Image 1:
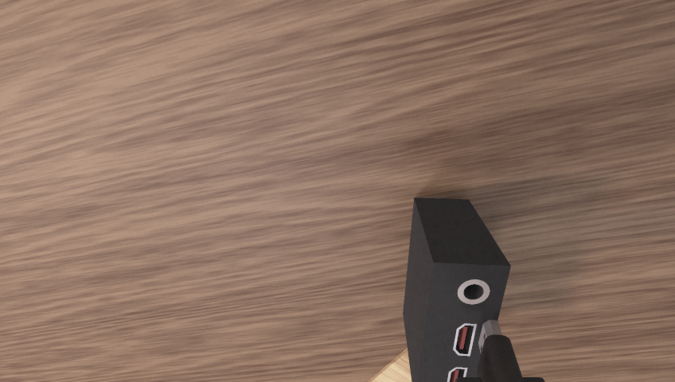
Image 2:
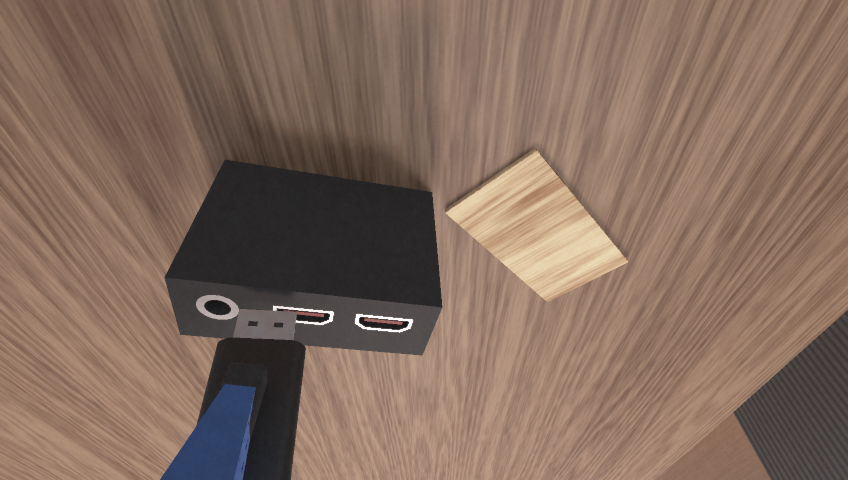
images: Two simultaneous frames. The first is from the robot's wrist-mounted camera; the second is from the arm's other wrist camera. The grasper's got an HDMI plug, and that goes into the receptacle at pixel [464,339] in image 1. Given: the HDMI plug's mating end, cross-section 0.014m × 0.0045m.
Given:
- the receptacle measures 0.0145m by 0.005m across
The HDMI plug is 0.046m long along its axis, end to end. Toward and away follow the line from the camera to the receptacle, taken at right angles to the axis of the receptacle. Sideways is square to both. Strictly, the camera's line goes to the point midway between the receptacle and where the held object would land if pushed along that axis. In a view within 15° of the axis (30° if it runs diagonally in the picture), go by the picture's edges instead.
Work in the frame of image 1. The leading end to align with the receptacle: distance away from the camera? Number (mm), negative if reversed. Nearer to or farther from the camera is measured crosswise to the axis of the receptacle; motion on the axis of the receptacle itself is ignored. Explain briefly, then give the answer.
Image 1: leading end at [487, 333], receptacle at [464, 339]
Image 2: leading end at [268, 314], receptacle at [303, 315]
Let g be the gap along the axis, d the offset away from image 1's camera, and s the offset to the right in image 1
s ≈ 8.5 mm
In image 1 it looks -0.5 mm out along the axis: 0.74 g + 0.67 d - 0.03 s = -0.5
In image 2 it looks 0.8 mm out along the axis: 0.82 g - 0.27 d - 0.51 s = 0.8
Solving: g = 4.5 mm, d = -5.3 mm
Answer: +5.3
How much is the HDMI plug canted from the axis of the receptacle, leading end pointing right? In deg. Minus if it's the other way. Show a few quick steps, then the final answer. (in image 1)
Leading end at [487, 333]
10 mm back along its center line: [493, 357]
If it were straight, that would be at [496, 357]
The difference has a component of 3.4 px left
At about 3.15 px/mm, that's 3.4 / 3.15 = 1.1 mm
Its back end leans asin(1.1 / 10) = 6° that way, so its leading end points right
Answer: +6
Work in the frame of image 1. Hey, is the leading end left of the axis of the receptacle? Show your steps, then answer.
Leading end at [487, 333], receptacle at [464, 339]
Gap along the axis ≈ 4.5 mm
Pushed straight in, it lands at [483, 324]
Its miss has a component of 23.6 px right
Scale that way ≈ 2.76 px/mm
Offset = 23.6 / 2.76 = 8.6 mm
Answer: no
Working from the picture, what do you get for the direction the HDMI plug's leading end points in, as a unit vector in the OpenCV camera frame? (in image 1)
[0.17, -0.44, 0.88]
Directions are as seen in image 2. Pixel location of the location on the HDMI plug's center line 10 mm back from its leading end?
[262, 349]
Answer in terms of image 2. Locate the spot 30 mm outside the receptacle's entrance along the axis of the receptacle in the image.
[282, 421]
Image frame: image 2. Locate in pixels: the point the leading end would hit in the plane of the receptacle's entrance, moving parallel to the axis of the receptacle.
[272, 300]
